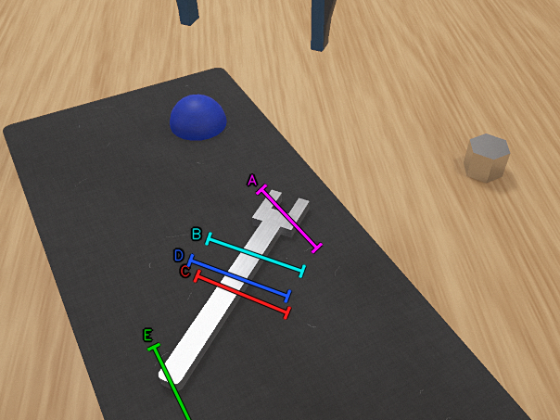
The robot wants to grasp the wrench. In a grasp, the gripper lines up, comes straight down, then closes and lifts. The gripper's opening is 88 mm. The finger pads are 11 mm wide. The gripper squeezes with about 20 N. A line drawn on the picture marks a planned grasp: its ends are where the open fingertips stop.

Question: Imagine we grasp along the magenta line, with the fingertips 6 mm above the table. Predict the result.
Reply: It swings in the fingers, since they grip too far from its center of mass.
